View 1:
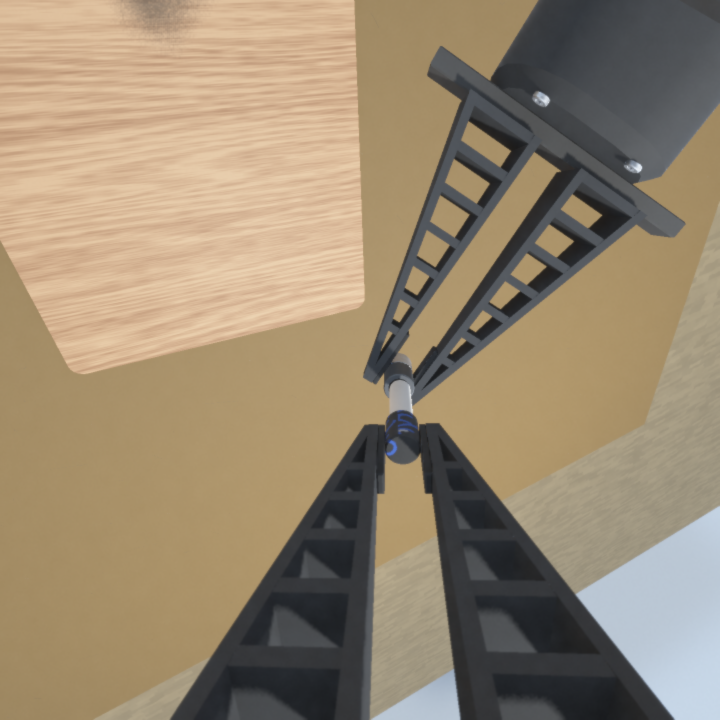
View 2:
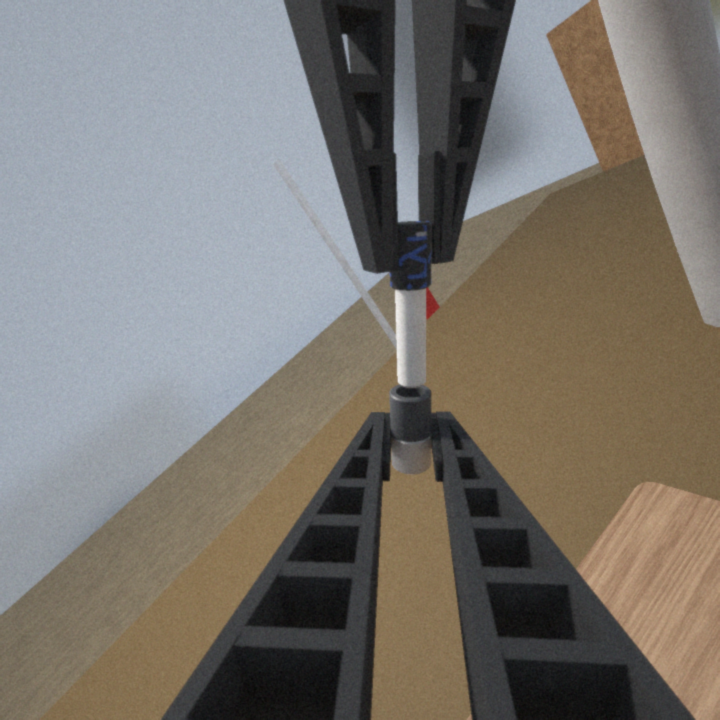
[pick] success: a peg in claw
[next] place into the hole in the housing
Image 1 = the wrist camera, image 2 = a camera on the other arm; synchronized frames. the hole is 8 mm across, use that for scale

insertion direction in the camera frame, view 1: [0.06, -0.36, 0.93]
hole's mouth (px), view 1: [398, 388]
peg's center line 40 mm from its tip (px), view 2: [409, 230]
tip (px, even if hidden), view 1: [399, 388]
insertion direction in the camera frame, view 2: [0.06, 0.93, 0.37]
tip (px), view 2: [411, 383]
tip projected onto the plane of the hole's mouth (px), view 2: [412, 393]
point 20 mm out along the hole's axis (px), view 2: [409, 321]
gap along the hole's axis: 2.9 mm
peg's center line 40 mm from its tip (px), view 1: [402, 446]
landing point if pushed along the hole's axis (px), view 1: [399, 385]
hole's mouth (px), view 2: [410, 391]

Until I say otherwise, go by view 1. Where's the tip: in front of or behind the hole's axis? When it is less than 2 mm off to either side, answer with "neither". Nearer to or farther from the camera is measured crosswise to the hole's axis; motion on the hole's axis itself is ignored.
neither

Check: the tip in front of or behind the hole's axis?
in front
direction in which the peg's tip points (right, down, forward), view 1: [0.06, -0.36, 0.93]
